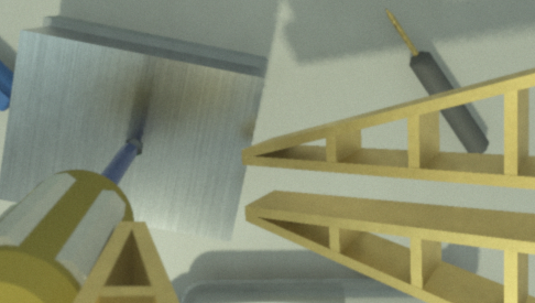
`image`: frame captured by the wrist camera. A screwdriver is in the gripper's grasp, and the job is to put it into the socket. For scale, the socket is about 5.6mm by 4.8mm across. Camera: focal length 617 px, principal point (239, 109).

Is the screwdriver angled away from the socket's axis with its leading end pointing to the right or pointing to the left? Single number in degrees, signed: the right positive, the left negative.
0
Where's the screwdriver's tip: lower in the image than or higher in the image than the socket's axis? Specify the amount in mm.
0 mm
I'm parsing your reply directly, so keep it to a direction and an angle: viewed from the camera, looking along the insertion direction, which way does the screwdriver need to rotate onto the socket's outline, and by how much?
clockwise 12°
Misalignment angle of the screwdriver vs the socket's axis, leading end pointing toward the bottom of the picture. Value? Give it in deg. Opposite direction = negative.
0
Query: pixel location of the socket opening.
(133, 147)
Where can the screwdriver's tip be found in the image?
(129, 150)
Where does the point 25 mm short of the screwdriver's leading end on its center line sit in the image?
(114, 172)
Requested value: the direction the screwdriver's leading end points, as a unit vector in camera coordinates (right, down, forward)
[-0.01, -0.17, 0.99]
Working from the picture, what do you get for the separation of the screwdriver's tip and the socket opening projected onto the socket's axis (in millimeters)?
4
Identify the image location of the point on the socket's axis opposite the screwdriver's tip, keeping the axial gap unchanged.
(131, 150)
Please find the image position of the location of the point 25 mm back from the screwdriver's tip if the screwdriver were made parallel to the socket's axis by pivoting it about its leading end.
(114, 172)
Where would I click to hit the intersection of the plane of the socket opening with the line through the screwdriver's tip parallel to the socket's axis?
(131, 147)
